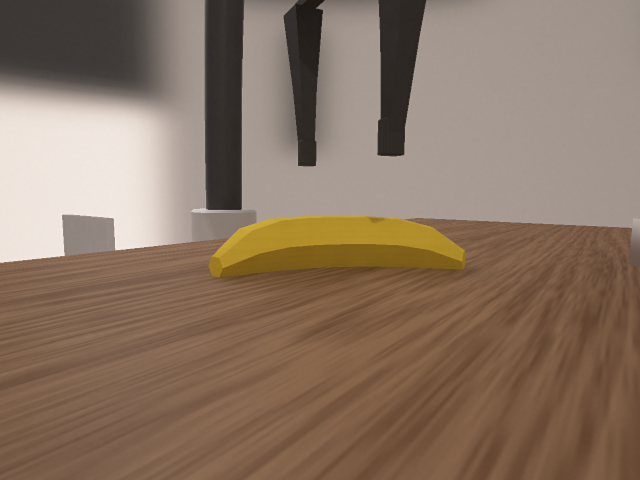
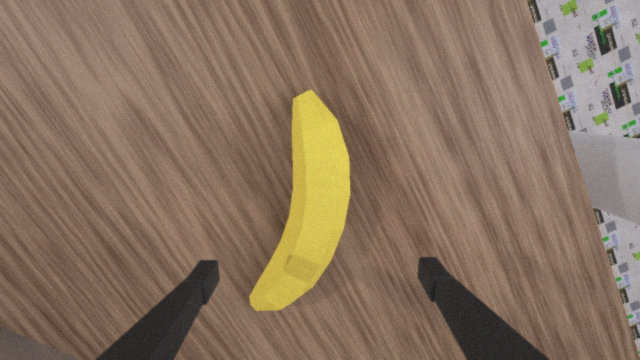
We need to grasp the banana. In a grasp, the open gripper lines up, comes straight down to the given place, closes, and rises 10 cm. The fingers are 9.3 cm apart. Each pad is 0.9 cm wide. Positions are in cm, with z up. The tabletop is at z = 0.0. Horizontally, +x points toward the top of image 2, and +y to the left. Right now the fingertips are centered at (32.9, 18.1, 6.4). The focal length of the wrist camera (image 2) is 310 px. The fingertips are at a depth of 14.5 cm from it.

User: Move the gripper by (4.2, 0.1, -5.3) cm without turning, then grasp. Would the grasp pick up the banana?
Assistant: Yes

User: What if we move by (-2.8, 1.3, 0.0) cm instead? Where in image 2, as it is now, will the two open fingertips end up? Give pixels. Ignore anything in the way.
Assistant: (197, 321) and (387, 319)

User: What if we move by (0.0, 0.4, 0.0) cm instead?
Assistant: (210, 270) and (409, 268)
